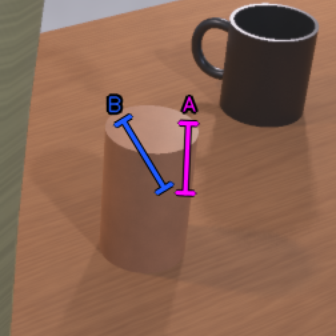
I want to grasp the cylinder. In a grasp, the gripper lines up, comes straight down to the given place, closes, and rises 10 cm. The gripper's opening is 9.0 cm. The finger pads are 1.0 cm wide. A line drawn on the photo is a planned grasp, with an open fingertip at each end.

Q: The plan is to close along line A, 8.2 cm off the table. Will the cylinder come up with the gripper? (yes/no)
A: no
